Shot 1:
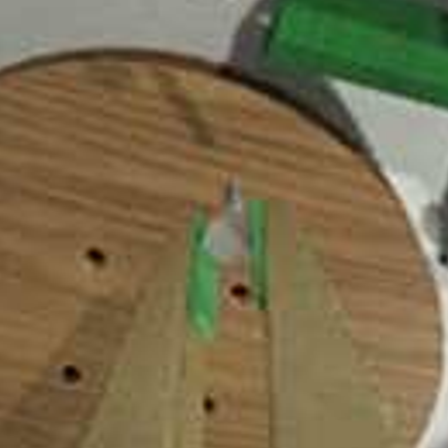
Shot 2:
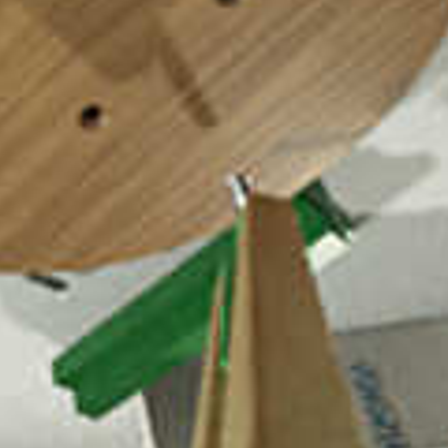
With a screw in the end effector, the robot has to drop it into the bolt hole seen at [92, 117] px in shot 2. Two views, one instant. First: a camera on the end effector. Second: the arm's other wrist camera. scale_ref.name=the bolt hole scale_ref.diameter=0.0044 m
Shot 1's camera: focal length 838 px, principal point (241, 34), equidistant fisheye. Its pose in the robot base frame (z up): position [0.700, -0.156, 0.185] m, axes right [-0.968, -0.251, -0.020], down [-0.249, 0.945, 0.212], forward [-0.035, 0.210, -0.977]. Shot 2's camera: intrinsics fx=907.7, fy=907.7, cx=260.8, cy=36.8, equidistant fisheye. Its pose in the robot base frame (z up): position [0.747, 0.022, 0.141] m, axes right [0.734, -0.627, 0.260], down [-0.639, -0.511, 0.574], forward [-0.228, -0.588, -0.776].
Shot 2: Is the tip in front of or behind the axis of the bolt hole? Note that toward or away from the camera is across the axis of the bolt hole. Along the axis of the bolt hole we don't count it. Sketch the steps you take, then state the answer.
Shot 2: tip at (236, 181), bolt hole at (92, 117)
Shot 1: tip at (232, 190), bolt hole at (239, 294)
Let g be the gap along the axis, d the offset away from shot 2's camera, and s the offset to the right in shot 2
s ≈ 22.4 mm
In shot 2 it looks 16.7 mm out along the axis: 0.65 g + 0.75 d - 0.08 s = 16.7
In shot 1 it looks -21.6 mm out along the axis: 0.5 g - 0.6 d - 0.62 s = -21.6
Solving: g = 6.9 mm, d = 18.6 mm
Answer: Behind
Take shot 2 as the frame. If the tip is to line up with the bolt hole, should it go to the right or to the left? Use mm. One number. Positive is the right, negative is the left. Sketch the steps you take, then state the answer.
Tip at (236, 181), bolt hole at (92, 117)
Gap along the axis ≈ 6.9 mm
Pushed straight in, it lands at (227, 156)
Its miss has a component of 120.0 px to the right
Scale that way ≈ 5.36 px/mm
Offset = 120.0 / 5.36 = 22.4 mm
Answer: -22.4
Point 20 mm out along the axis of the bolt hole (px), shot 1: (237, 341)
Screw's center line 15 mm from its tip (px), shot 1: (230, 220)
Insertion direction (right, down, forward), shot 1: [0.02, -0.21, 0.98]
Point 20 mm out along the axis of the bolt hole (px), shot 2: (107, 196)
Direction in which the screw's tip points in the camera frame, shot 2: [-0.26, -0.57, 0.78]
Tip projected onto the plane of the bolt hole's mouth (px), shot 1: (233, 177)
